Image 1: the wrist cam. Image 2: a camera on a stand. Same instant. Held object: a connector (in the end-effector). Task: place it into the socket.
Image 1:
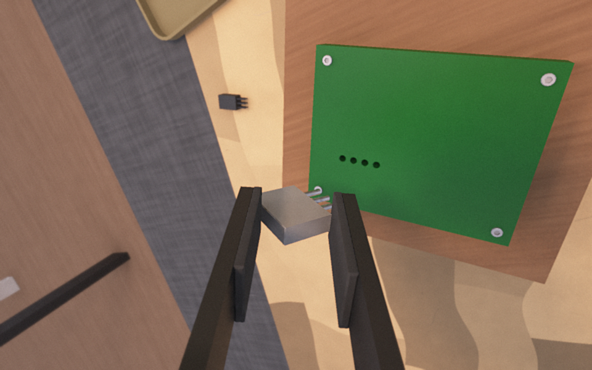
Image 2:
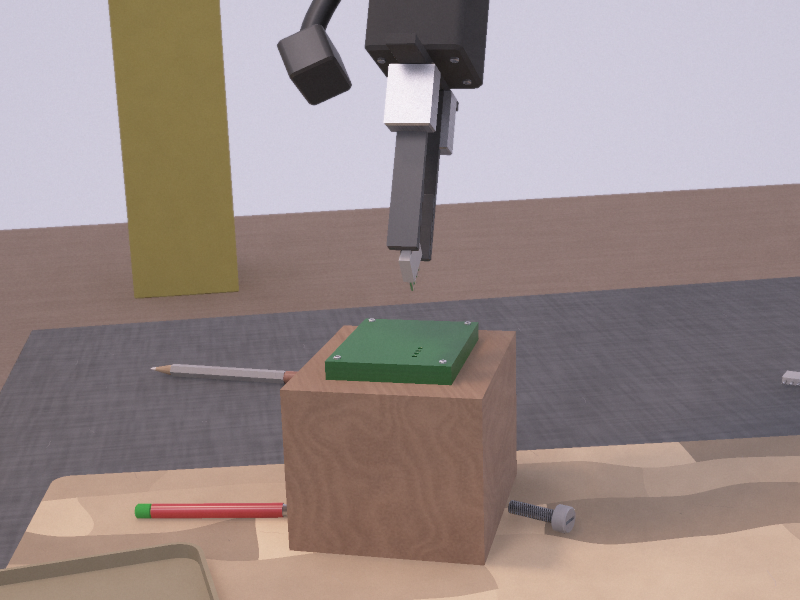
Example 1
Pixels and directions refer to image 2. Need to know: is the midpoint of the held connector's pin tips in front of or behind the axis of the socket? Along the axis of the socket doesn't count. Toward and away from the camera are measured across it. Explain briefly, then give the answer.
Image 2: leading end at (415, 279), socket at (417, 352)
Image 1: leading end at (332, 201), socket at (358, 162)
Let g be the gap along the axis, d the offset away from image 2's camera, and s the offset to the right in image 2
s ≈ 0.1 mm
In image 2 it looks 39.3 mm out along the axis: 0.96 g + 0.29 d = 39.3
In image 1 it looks 15.7 mm out along the axis: 0.42 g - 0.63 d + 0.65 s = 15.7
Solving: g = 40.3 mm, d = 2.1 mm
=> behind
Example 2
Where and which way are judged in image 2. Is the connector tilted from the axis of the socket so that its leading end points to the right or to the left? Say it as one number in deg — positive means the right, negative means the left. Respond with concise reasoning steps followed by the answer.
Leading end at (415, 279)
20 mm back along its center line: (409, 253)
If it were straight, that would be at (414, 243)
The difference has a component of 5.0 px to the left
At about 1.87 px/mm, that's 5.0 / 1.87 = 2.7 mm
Its tail end leans asin(2.7 / 20) = 8° that way, so its leading end points to the right
=> 8
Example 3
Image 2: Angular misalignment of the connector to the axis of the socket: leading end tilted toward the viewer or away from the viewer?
away
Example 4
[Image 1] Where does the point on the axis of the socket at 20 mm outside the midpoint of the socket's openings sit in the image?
(344, 178)
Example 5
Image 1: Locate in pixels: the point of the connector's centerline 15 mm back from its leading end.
(295, 211)
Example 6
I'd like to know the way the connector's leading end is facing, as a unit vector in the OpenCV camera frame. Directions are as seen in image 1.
[0.84, -0.19, 0.50]
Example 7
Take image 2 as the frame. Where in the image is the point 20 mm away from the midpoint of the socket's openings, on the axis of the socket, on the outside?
(416, 316)
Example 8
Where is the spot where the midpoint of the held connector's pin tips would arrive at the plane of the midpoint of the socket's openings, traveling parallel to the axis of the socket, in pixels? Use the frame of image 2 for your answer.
(417, 350)
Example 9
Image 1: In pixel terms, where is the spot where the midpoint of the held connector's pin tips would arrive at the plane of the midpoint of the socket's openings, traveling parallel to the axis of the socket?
(364, 162)
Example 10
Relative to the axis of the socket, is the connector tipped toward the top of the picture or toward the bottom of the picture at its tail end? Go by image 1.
up
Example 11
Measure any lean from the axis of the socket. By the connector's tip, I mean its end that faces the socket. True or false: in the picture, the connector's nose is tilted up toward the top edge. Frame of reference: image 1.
False
